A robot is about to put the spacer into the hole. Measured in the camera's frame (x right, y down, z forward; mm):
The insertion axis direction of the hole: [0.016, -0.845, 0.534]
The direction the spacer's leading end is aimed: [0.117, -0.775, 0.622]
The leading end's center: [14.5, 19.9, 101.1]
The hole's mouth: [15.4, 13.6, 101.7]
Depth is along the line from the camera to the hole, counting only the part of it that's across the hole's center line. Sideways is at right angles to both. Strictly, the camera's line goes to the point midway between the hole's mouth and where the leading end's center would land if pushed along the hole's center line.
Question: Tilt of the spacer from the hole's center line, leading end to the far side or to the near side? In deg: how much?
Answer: far side, 7°
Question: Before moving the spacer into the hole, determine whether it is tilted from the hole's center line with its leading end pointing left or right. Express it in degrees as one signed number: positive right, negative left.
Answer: 5
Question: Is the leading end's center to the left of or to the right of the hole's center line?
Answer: left
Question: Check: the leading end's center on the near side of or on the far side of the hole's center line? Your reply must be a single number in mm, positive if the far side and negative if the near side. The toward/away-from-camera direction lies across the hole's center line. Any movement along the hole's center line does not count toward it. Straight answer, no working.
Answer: 2.7
